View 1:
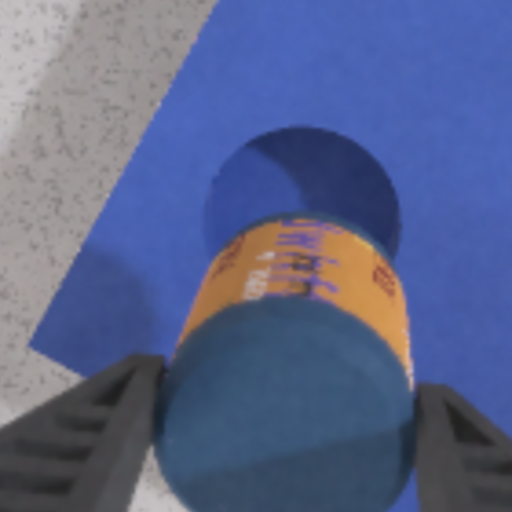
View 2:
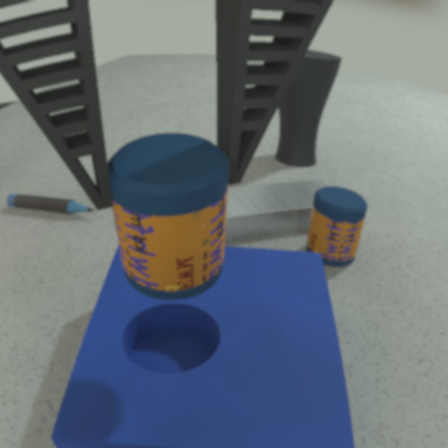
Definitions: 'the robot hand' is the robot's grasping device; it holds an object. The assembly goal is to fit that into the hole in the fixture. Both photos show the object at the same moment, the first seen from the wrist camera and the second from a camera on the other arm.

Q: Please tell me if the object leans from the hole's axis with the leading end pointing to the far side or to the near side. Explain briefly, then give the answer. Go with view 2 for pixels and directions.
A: Leading end at x=173, y=267
30 mm back along its center line: x=169, y=196
If it were straight, that would be at x=167, y=189
The difference has a component of 6.2 px to the near side
At about 1.43 px/mm, that's 6.2 / 1.43 = 4.3 mm
Its back end leans asin(4.3 / 30) = 8° that way, so its leading end points to the far side
=> far side

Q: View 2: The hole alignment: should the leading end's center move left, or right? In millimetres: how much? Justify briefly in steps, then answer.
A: Leading end at x=173, y=267, hole at x=170, y=335
Gap along the axis ≈ 37.1 mm
Pushed straight in, it lands at x=178, y=342
Its miss has a component of 7.4 px right
Scale that way ≈ 2.47 px/mm
Offset = 7.4 / 2.47 = 3.0 mm
=> left, 3.0 mm

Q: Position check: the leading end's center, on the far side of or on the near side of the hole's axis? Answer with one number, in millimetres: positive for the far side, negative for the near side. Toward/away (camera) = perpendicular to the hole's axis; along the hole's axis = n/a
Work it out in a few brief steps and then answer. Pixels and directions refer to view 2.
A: Leading end at x=173, y=267, hole at x=170, y=335
Gap along the axis ≈ 37.1 mm
Pushed straight in, it lands at x=178, y=342
Its miss has a component of 7.8 px to the near side
Scale that way ≈ 1.76 px/mm
Offset = 7.8 / 1.76 = 4.4 mm
=> -4.4

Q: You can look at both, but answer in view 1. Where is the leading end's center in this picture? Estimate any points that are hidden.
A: x=303, y=301

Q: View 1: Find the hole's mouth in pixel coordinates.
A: x=301, y=225

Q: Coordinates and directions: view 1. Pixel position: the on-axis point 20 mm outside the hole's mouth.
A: x=298, y=248

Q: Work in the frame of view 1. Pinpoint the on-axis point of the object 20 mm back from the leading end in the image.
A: x=295, y=358

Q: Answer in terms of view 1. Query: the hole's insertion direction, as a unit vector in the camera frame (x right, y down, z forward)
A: [0.03, -0.20, 0.98]

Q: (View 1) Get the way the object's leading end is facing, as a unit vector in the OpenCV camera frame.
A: [0.07, -0.33, 0.94]

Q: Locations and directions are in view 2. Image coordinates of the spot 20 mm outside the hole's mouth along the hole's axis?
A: x=167, y=298

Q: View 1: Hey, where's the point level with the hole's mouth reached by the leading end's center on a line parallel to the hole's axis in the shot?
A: x=307, y=250
